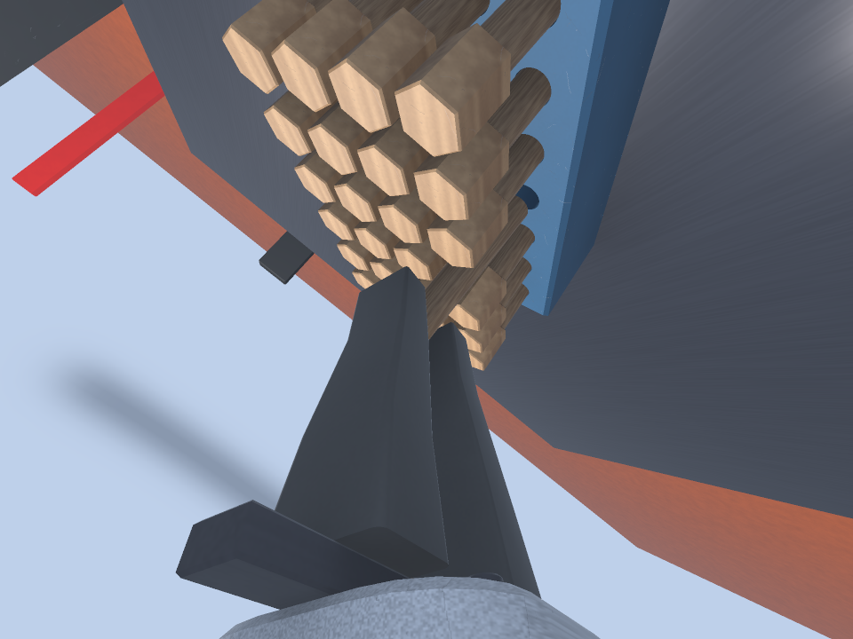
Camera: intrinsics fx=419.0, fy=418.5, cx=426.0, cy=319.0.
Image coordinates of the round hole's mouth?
(524,197)

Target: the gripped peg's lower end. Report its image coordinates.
(514,206)

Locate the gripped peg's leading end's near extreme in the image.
(520,198)

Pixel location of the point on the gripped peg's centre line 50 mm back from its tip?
(432,307)

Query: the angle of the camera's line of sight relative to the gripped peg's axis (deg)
50°

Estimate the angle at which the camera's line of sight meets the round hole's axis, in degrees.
52°

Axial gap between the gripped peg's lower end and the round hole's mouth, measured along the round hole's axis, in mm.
5 mm

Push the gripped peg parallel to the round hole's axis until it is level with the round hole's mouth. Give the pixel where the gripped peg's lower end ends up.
(520,198)

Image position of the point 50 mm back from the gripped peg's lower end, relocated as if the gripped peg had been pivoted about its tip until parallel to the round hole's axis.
(433,313)

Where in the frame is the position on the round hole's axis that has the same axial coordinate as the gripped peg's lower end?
(517,206)

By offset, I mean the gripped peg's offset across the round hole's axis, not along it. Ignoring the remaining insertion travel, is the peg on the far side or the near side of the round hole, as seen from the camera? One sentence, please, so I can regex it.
It is on the far side.

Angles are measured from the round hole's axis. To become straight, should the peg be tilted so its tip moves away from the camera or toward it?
It should be tilted so its tip moves toward the camera.

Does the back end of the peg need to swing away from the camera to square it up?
Yes
